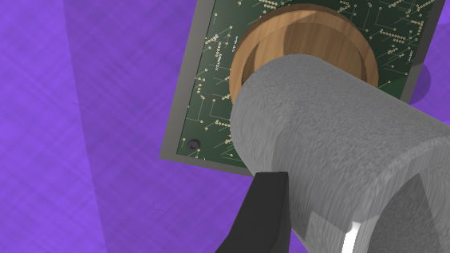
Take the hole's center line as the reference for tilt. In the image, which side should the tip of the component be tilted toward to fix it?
Right

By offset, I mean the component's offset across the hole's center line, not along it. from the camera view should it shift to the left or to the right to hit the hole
to the right

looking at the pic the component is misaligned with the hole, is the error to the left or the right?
to the left
